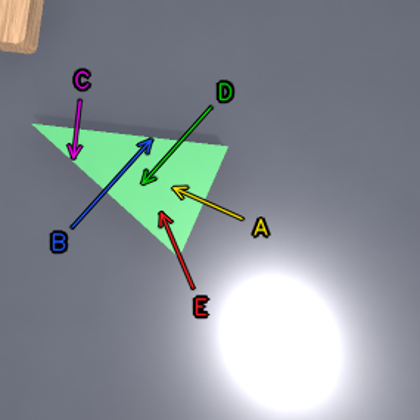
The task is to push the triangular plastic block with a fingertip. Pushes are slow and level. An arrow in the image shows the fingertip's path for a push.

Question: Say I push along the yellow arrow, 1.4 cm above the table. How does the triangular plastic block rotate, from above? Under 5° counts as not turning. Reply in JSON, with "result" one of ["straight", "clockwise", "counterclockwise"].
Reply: {"result": "straight"}
